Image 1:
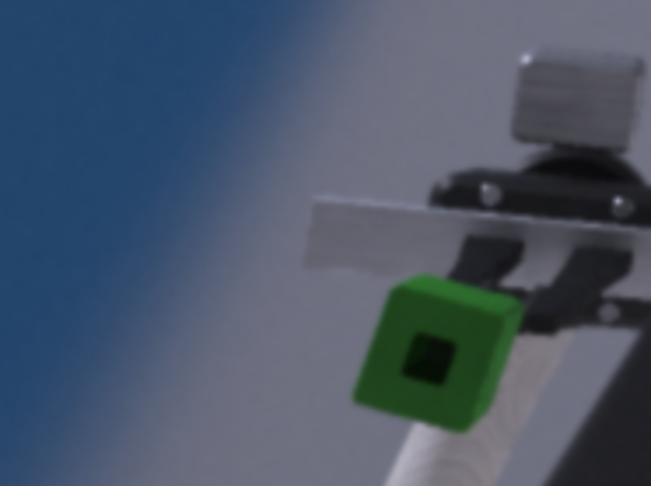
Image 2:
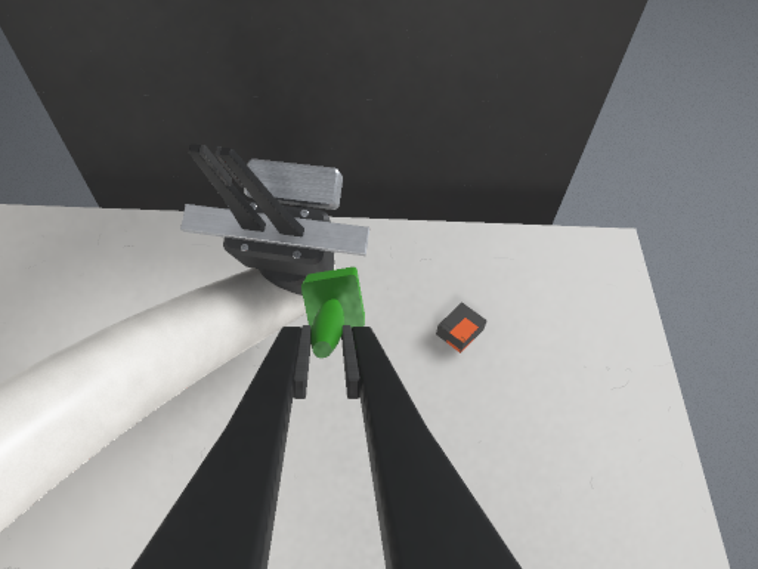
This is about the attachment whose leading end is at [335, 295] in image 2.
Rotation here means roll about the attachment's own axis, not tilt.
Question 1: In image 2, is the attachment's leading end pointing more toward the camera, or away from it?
Away
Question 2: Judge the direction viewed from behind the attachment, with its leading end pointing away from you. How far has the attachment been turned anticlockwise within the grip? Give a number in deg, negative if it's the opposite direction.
10
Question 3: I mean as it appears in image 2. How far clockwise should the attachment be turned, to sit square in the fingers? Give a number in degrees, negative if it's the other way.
10
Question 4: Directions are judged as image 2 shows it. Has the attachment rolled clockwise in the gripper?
No
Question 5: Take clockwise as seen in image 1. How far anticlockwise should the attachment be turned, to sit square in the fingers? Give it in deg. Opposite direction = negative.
10
